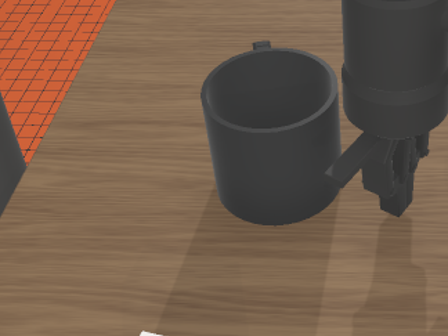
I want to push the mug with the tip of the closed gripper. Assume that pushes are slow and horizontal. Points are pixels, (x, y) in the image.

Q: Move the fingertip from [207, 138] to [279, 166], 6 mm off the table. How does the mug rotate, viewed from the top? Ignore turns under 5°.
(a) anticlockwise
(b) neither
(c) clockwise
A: b

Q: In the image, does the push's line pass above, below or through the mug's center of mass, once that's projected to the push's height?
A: Through it

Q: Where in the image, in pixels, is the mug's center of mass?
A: [274, 136]

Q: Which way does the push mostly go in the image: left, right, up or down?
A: right
